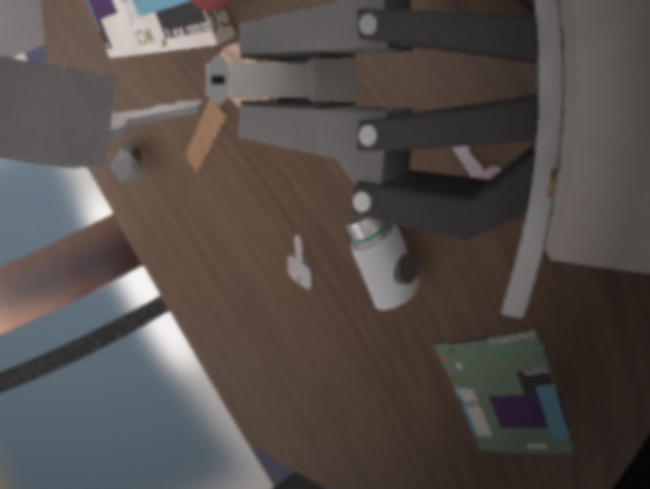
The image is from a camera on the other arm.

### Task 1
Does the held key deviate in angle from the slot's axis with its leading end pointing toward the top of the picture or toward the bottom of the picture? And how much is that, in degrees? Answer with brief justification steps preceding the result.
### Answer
Leading end at (201, 104)
20 mm back along its center line: (134, 117)
If it were straight, that would be at (133, 105)
The difference has a component of 12.2 px toward the bottom of the picture
At about 3.76 px/mm, that's 12.2 / 3.76 = 3.2 mm
Its back end leans asin(3.2 / 20) = 9° that way, so its leading end points toward the top of the picture
Answer: Up, 9 degrees
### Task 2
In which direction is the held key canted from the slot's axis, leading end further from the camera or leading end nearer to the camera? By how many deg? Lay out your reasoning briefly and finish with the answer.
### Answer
Leading end at (201, 104)
20 mm back along its center line: (134, 117)
If it were straight, that would be at (133, 105)
The difference has a component of 0.3 px nearer to the camera
At about 1.07 px/mm, that's 0.3 / 1.07 = 0.3 mm
Its back end leans asin(0.3 / 20) = 1° that way, so its leading end points further from the camera
Answer: Further, 1 degree
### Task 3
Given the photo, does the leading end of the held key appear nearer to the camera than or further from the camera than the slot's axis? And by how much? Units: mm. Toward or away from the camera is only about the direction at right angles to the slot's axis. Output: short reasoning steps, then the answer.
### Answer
Leading end at (201, 104), slot at (218, 80)
Gap along the axis ≈ 3.7 mm
Pushed straight in, it lands at (212, 103)
Its miss has a component of 5.3 px further from the camera
Scale that way ≈ 1.61 px/mm
Offset = 5.3 / 1.61 = 3.3 mm
Answer: Further, 3.3 mm
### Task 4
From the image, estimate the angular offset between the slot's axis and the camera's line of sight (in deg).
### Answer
62 degrees
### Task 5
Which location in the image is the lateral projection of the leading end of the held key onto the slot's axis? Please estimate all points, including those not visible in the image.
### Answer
(206, 80)
